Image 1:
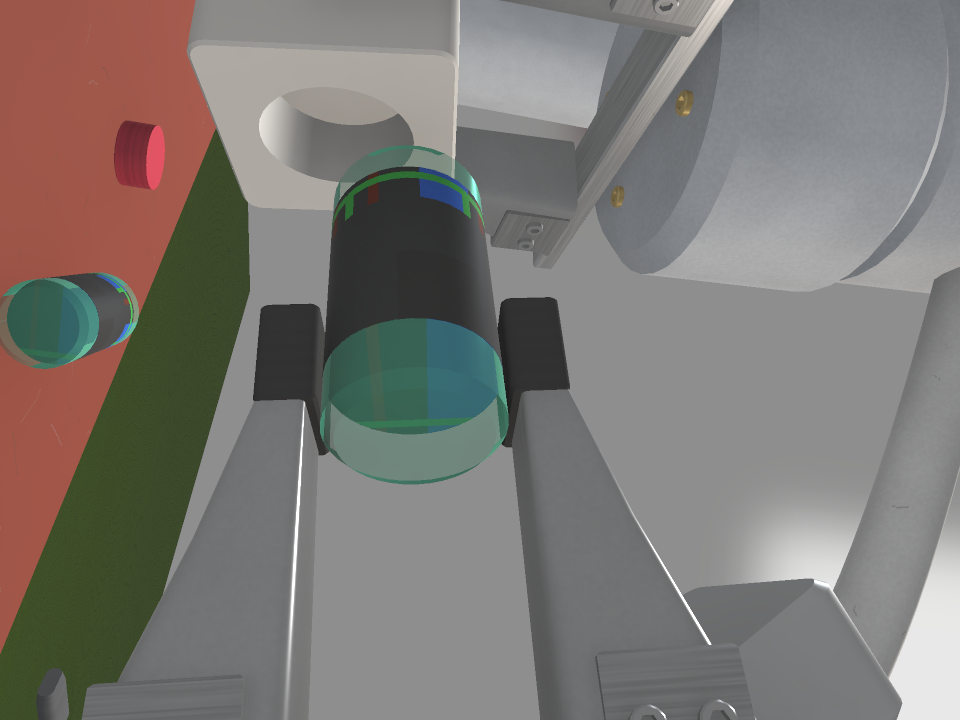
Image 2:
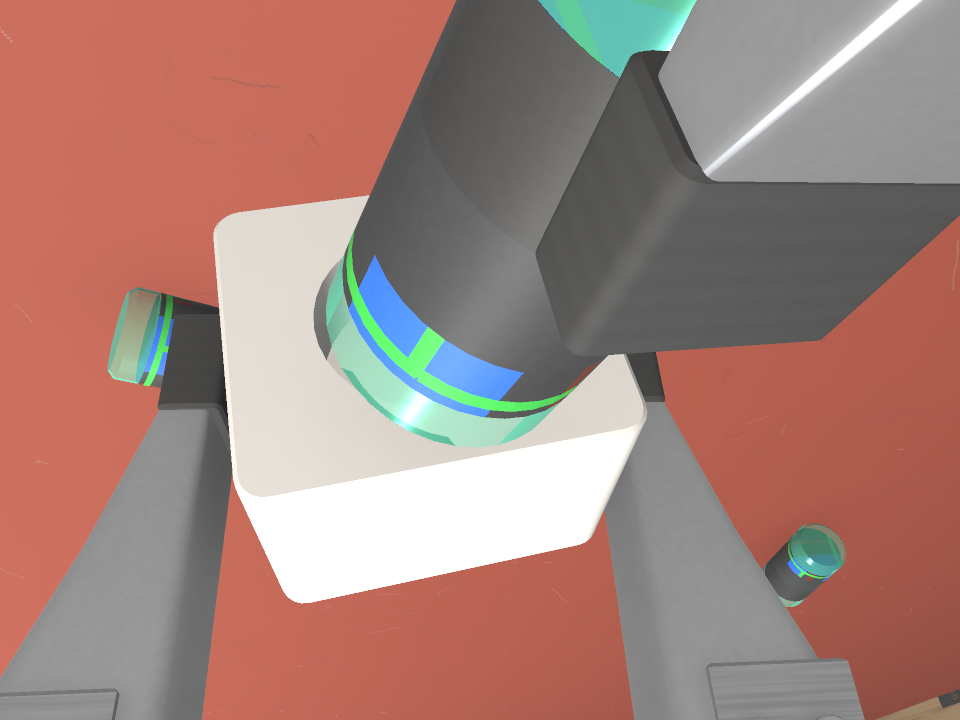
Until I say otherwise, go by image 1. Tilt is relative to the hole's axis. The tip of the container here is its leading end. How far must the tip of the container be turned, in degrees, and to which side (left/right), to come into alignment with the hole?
2 degrees, right

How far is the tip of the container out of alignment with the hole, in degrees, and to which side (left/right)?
2 degrees, left

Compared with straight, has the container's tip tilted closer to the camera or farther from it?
Farther from the camera.

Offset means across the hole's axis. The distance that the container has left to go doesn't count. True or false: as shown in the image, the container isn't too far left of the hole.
True

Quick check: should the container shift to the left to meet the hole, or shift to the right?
It should shift to the left.

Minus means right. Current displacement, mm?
-14 mm
